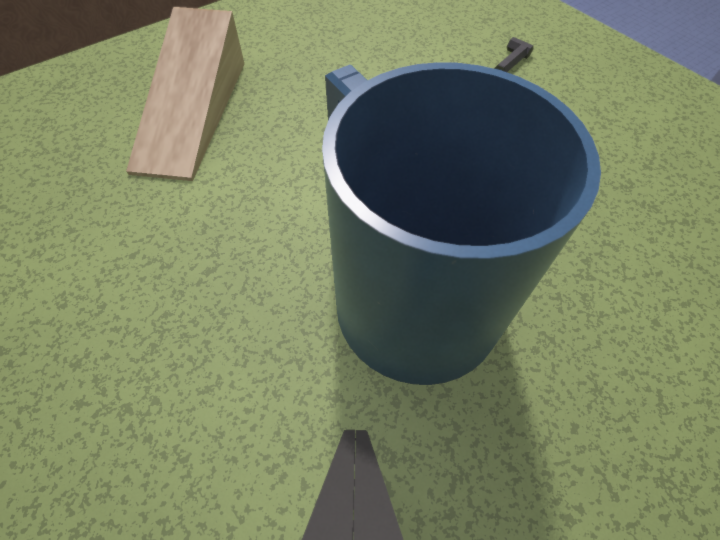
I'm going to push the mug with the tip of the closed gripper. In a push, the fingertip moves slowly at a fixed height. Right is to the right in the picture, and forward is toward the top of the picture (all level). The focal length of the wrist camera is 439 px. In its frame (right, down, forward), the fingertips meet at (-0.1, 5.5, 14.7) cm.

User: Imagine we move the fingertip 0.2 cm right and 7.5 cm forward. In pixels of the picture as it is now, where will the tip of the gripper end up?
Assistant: (361, 249)

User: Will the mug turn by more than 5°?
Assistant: Yes.
